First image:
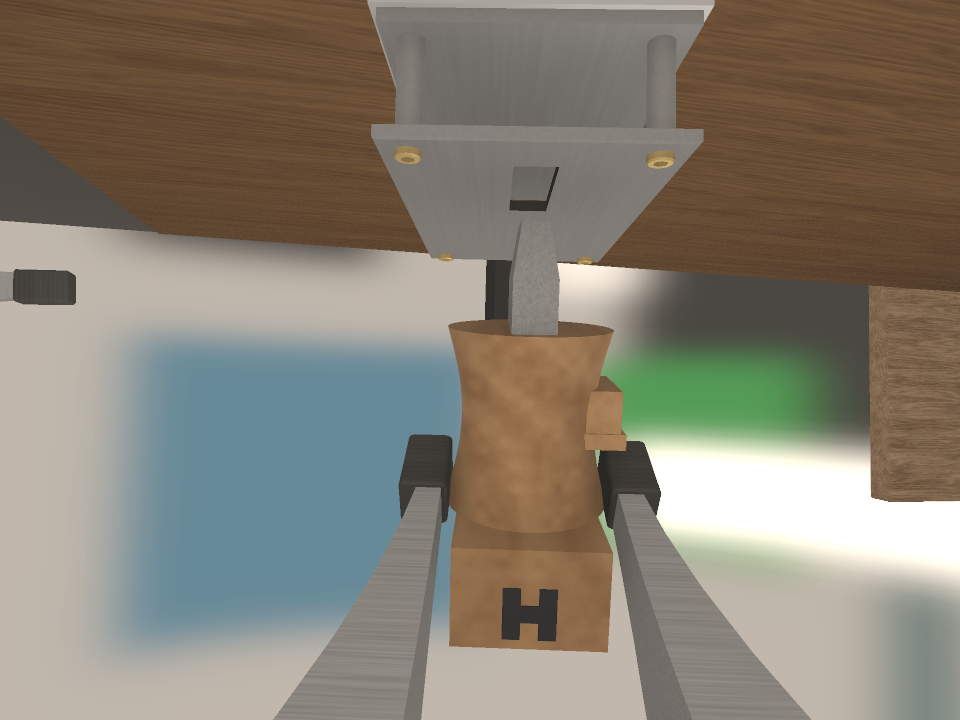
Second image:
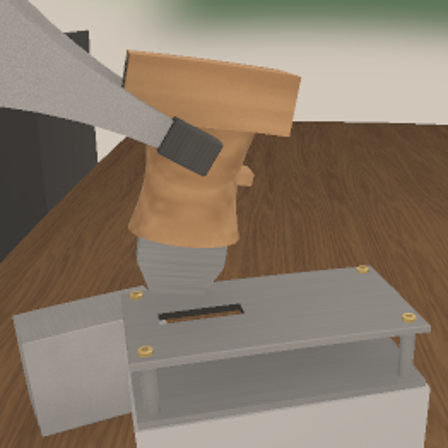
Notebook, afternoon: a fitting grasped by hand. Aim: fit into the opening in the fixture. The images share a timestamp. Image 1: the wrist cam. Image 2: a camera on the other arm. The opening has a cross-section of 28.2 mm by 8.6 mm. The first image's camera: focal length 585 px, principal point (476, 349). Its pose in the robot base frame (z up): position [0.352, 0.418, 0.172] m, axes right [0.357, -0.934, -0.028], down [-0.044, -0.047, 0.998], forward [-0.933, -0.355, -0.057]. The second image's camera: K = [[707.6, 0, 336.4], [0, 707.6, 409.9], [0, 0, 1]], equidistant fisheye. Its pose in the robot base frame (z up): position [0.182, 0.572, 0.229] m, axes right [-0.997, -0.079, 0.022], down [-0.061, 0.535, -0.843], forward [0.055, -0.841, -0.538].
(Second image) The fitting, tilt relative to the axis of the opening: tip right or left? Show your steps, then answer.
Tip at (175, 291)
50 mm back along its center line: (197, 139)
If it were straight, that would be at (165, 139)
The difference has a component of 31.8 px right
At about 3.32 px/mm, that's 31.8 / 3.32 = 9.6 mm
Its back end leans asin(9.6 / 50) = 11° that way, so its tip points left
Answer: Left

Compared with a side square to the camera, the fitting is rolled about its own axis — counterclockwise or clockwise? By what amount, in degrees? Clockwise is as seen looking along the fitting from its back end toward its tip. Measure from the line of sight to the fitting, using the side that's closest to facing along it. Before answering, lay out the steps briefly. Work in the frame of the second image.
Across its tip, its midline runs from (149, 289) to (201, 292)
Square to the camera, that would run from (149, 288) to (201, 294)
So it's rolled about 9° counterclockwise
Answer: 9° counterclockwise

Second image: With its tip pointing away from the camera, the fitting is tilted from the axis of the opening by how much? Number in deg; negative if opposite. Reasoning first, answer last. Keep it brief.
If it were straight, the fitting would be seen about 68° from end-on
It's seen about 69° from end-on
Its back end leans 69 - 68 = 1° farther from the camera, so its tip points closer to the camera
Answer: -1
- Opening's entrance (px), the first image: (531, 191)
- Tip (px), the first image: (533, 223)
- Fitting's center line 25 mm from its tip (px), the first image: (529, 348)
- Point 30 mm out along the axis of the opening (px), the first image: (528, 332)
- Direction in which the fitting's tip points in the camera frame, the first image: [0.02, -0.99, -0.14]
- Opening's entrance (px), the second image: (200, 313)
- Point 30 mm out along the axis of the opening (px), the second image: (195, 227)
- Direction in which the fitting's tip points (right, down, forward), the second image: [-0.20, 0.86, 0.47]
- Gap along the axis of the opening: 9.1 mm
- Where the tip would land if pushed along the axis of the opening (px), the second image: (178, 316)
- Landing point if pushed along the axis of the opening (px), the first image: (534, 178)

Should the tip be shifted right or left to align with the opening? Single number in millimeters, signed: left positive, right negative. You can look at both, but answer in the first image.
0.5
